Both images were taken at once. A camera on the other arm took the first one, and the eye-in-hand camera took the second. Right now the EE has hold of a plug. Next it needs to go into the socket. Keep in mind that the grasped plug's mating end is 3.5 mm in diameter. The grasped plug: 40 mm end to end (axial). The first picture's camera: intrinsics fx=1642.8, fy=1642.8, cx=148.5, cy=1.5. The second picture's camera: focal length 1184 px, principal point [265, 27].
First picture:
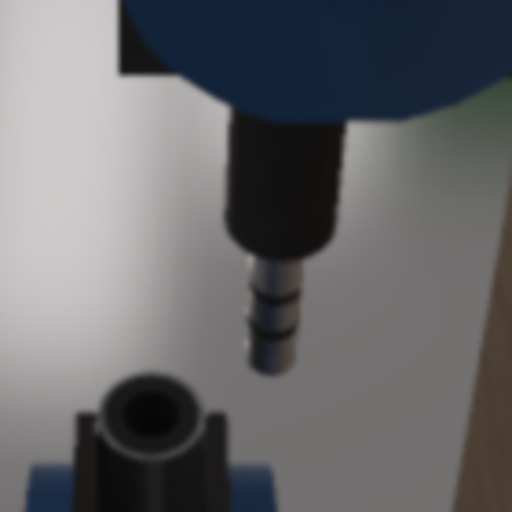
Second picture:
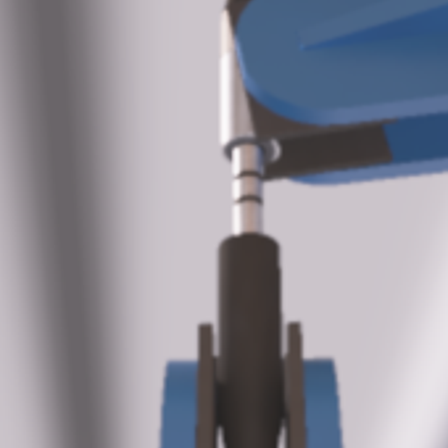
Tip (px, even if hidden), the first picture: [269, 360]
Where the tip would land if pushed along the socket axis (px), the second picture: [248, 113]

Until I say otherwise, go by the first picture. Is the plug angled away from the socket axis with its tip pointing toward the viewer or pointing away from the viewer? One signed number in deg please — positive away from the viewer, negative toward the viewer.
0
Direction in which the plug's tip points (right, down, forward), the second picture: [-0.02, -0.75, 0.66]
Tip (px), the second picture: [248, 149]
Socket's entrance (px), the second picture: [250, 151]

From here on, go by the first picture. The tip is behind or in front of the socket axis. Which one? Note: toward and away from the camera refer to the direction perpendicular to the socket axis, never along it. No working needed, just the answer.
Behind
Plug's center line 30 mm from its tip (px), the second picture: [250, 379]
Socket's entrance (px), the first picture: [151, 414]
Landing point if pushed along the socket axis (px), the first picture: [266, 412]
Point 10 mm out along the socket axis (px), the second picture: [250, 215]
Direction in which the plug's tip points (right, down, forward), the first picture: [0.00, 0.78, 0.62]
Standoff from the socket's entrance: 0.57 cm
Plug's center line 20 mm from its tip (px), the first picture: [285, 152]

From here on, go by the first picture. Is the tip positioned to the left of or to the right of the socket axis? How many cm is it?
Right, 0.82 cm
